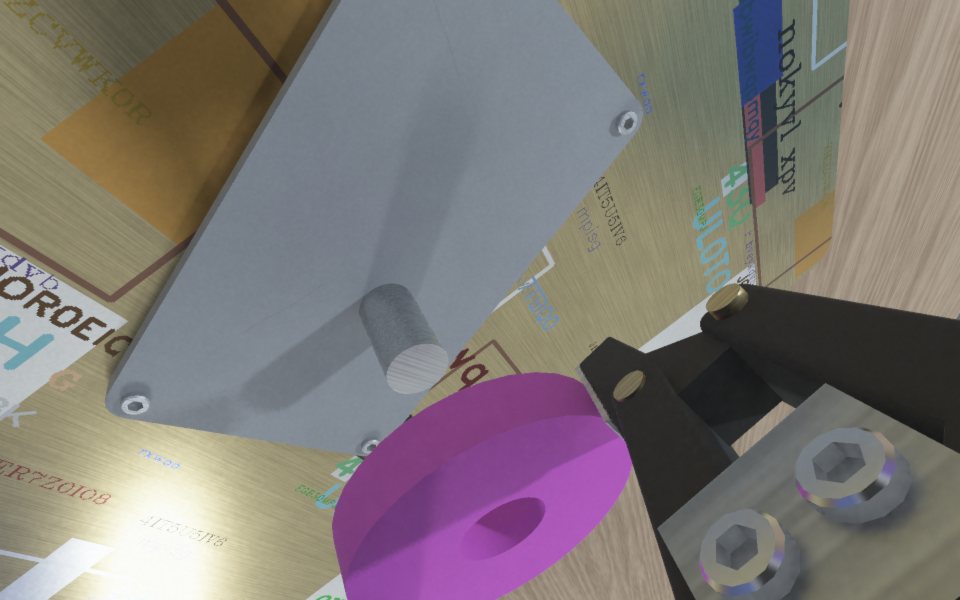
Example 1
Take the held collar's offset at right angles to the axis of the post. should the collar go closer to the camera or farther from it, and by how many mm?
farther from the camera, 2.2 mm

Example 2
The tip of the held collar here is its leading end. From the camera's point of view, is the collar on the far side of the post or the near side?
The near side

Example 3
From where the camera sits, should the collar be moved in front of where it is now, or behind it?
behind
